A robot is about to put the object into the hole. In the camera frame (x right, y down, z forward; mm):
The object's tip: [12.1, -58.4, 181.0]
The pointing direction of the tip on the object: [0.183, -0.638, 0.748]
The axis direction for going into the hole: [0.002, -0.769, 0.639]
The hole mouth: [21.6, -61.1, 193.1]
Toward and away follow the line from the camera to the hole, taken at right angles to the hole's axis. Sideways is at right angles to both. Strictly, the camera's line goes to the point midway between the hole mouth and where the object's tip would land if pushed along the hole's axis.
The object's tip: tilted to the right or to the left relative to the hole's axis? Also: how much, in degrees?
right, 9°

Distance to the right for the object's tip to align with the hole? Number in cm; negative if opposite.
+0.81

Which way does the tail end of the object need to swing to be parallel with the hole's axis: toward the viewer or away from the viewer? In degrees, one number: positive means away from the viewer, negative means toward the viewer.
+11

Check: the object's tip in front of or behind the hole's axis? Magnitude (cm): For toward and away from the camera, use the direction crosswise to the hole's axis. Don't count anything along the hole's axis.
in front, 0.89 cm
